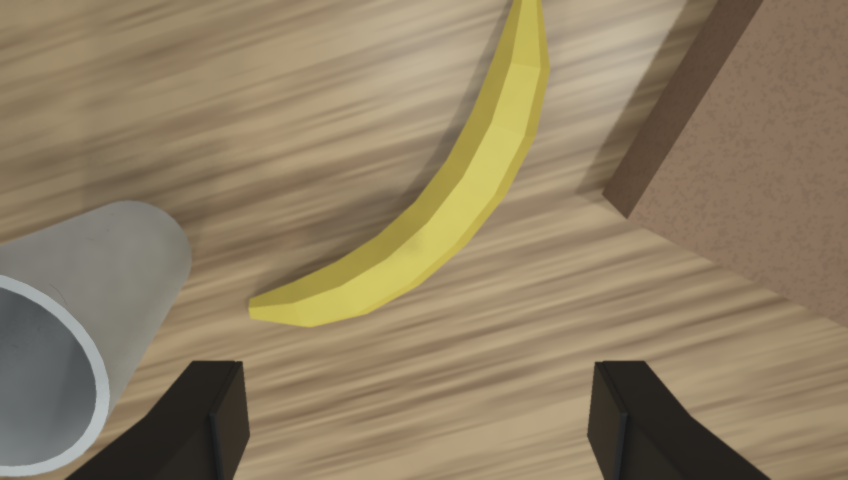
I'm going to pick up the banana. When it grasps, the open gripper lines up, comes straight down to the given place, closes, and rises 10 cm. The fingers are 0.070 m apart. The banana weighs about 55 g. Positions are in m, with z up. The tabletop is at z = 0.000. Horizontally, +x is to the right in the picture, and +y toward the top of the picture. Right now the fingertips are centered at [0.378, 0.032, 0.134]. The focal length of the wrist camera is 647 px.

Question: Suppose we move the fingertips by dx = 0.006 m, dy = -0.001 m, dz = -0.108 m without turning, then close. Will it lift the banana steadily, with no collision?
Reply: No.
